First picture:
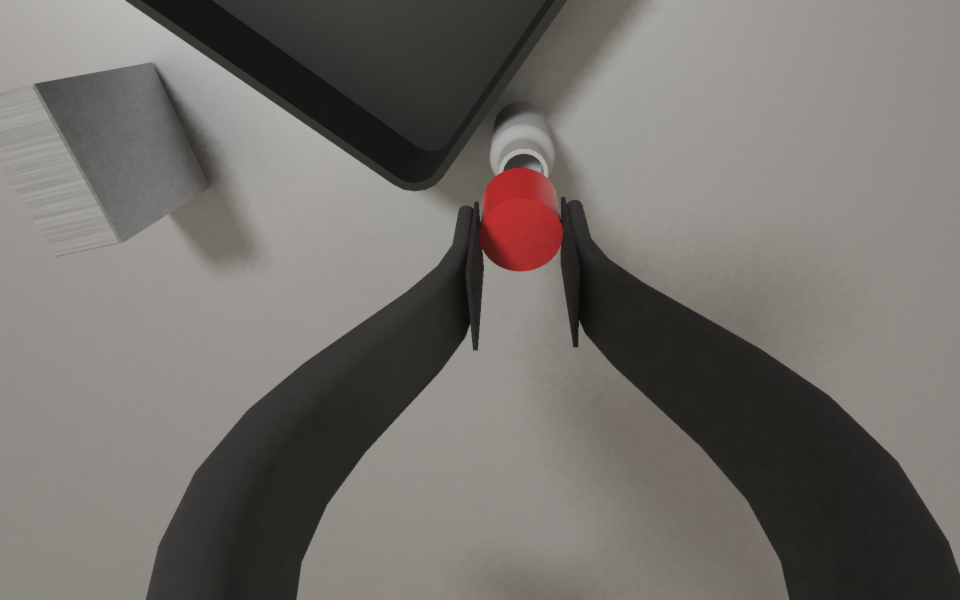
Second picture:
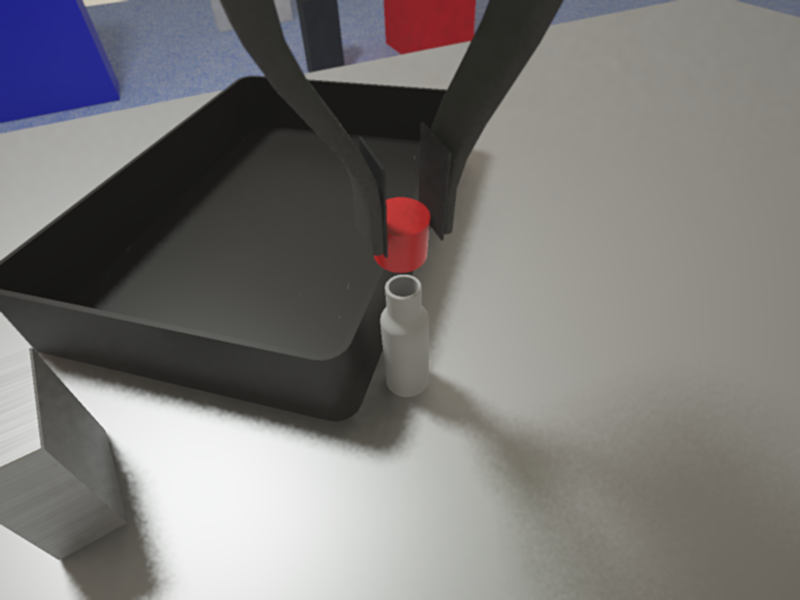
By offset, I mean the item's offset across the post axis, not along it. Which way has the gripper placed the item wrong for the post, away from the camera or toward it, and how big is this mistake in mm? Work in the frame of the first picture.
Away from the camera, 1.9 mm.

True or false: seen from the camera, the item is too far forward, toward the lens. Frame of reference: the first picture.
False

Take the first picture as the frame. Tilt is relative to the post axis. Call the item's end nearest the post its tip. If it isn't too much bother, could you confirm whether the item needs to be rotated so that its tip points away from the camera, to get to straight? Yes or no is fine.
Yes

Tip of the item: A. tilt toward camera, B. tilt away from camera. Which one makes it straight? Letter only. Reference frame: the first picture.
B

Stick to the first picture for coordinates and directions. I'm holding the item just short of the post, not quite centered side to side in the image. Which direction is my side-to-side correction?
Rightward.
